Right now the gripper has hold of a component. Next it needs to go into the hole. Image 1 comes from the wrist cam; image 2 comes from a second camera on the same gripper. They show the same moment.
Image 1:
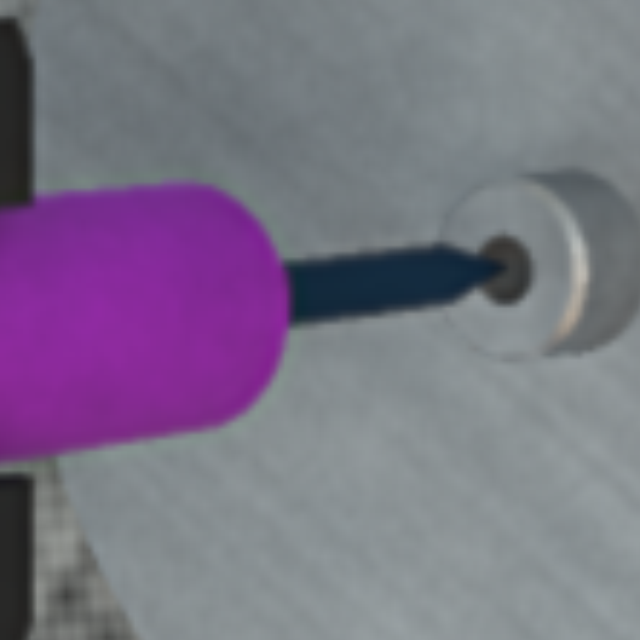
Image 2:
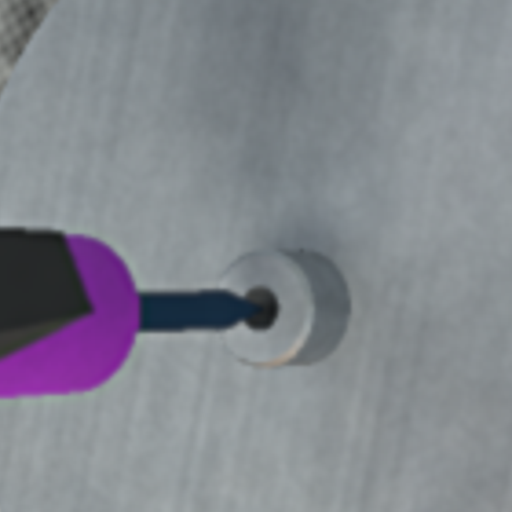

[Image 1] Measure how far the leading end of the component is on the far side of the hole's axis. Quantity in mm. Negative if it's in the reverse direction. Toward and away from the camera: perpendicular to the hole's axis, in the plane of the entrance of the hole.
-0.1
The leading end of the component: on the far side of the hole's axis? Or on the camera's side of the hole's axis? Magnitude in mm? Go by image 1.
camera's side, 0.1 mm
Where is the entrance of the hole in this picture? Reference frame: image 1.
(503, 270)
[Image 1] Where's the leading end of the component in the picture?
(503, 267)
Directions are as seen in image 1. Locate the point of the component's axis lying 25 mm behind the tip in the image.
(109, 316)
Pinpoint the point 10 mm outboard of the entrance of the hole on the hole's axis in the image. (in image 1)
(358, 289)
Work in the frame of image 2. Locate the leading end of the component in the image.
(260, 309)
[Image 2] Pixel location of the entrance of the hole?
(259, 308)
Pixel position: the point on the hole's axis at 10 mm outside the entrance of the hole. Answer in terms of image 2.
(173, 311)
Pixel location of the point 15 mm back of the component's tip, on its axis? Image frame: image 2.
(127, 312)
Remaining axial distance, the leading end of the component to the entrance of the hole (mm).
0.2 mm
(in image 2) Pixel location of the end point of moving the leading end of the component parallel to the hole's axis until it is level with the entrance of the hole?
(261, 309)
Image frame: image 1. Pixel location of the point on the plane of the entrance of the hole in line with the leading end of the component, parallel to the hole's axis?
(505, 266)
